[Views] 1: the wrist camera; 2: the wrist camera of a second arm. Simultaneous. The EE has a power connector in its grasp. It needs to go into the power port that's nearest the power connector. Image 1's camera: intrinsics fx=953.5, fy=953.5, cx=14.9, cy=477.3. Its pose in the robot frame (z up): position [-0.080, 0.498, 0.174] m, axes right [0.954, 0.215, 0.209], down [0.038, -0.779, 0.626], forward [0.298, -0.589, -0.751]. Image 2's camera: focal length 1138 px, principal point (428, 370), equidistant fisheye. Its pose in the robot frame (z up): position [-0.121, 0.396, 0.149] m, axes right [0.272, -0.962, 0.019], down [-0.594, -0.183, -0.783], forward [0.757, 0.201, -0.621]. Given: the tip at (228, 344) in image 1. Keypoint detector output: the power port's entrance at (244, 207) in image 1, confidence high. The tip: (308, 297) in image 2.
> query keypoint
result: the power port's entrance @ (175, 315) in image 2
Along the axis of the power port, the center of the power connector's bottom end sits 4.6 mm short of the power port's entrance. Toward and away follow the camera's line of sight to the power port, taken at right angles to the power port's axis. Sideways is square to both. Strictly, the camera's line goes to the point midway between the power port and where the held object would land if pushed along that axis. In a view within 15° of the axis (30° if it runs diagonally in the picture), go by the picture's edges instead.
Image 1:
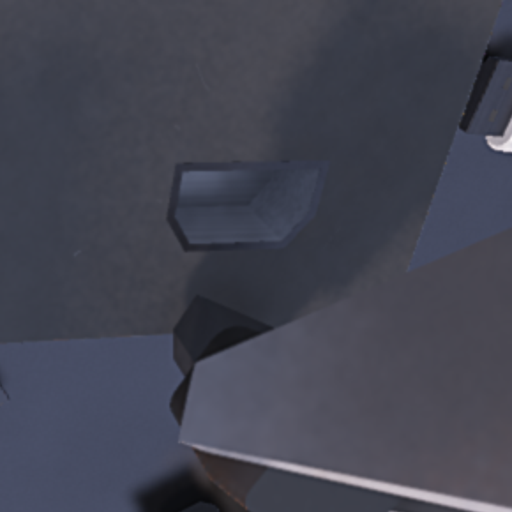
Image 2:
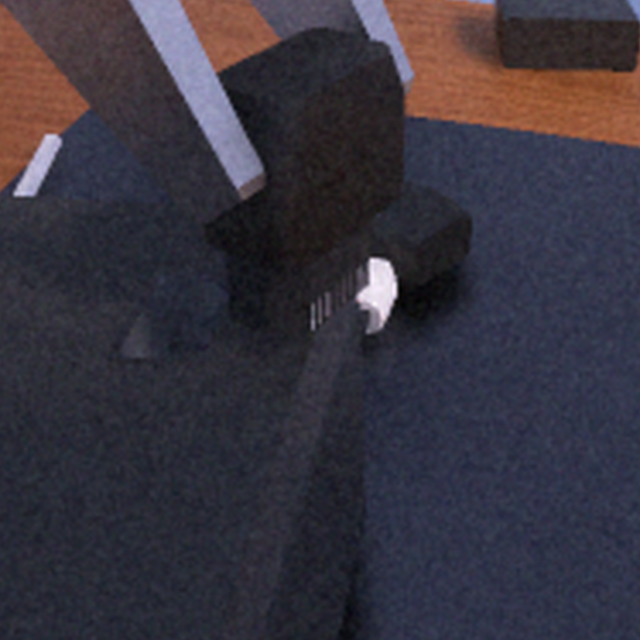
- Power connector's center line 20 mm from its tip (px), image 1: (289, 430)
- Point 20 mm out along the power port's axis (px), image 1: (311, 278)
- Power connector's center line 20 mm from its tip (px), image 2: (305, 154)
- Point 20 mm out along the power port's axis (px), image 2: (158, 180)
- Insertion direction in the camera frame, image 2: [-0.02, 0.78, 0.62]
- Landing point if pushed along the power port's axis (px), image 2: (310, 327)
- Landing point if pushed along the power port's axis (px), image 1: (215, 327)

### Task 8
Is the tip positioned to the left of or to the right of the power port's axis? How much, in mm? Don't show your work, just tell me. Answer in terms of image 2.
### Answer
17.2 mm right

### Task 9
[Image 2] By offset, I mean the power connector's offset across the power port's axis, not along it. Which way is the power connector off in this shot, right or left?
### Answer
It's off to the right.

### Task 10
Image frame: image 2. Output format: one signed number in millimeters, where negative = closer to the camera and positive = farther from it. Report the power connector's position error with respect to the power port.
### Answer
-5.6

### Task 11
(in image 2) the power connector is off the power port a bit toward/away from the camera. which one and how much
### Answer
toward, 5.6 mm

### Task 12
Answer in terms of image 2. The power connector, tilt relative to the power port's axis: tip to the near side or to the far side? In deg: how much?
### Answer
0°

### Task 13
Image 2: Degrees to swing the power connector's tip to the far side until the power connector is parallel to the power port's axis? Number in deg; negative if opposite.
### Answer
0

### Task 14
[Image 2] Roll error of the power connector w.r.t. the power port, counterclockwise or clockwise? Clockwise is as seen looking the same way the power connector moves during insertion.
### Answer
Clockwise

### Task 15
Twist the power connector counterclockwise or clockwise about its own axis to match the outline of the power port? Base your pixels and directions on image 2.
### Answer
Counterclockwise

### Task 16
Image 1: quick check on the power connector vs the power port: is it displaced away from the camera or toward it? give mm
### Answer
away from the camera, 12.7 mm

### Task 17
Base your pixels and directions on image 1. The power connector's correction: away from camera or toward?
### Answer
Toward the camera.

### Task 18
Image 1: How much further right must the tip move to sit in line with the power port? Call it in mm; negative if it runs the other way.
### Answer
12.8
